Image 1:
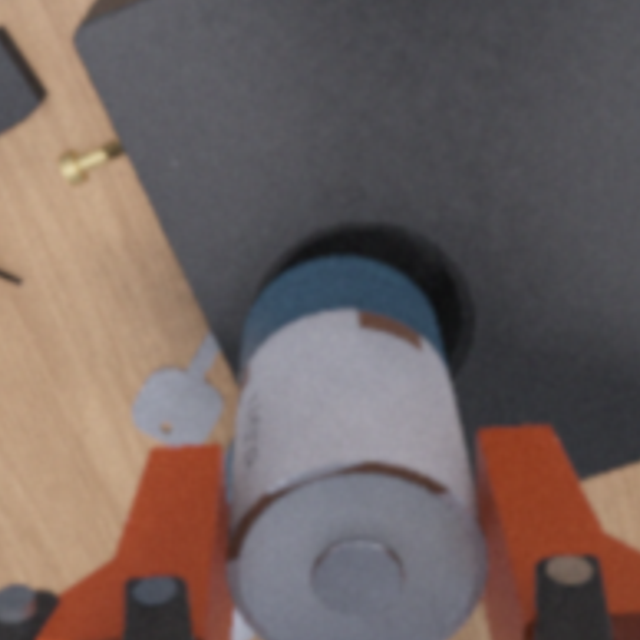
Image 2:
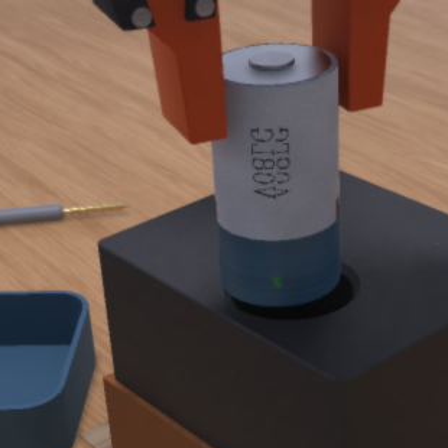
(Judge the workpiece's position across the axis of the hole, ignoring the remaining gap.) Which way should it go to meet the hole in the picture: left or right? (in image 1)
Right
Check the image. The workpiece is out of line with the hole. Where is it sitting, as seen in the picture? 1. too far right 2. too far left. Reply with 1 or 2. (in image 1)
2
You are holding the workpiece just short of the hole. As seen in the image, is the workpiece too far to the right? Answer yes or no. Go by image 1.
No
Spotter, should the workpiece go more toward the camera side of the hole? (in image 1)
Yes
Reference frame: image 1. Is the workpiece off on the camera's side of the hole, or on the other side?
the other side
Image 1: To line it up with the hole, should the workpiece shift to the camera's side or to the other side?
the camera's side
